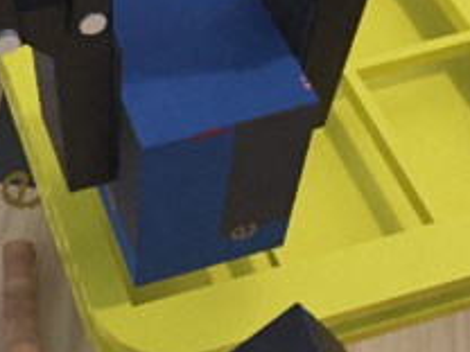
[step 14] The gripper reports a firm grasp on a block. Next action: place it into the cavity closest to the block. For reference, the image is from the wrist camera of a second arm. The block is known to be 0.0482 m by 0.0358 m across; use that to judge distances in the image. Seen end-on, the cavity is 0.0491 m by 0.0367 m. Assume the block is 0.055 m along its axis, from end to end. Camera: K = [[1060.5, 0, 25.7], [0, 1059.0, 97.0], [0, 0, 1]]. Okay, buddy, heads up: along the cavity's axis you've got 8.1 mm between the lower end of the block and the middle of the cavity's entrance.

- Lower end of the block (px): (172, 183)
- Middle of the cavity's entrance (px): (170, 201)
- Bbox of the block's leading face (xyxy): [72, 90, 283, 288]
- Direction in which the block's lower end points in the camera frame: [0.06, 0.61, 0.79]
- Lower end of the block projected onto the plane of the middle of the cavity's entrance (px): (171, 201)
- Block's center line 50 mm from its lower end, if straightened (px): (185, 47)
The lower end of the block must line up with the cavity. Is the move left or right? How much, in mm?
Left, 0.1 mm
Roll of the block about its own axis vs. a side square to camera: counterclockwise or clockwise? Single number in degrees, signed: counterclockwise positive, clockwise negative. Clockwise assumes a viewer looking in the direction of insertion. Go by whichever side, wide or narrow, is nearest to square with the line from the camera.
24.4
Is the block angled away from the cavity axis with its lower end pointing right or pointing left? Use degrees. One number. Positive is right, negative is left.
0.3
